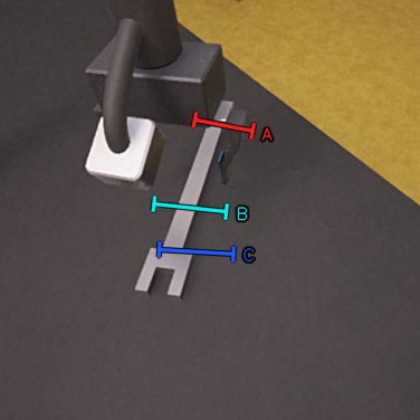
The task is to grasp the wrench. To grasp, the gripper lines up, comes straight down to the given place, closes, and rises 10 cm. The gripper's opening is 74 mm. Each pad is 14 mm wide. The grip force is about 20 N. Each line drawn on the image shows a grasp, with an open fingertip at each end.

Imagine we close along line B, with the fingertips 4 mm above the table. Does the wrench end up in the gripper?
Yes
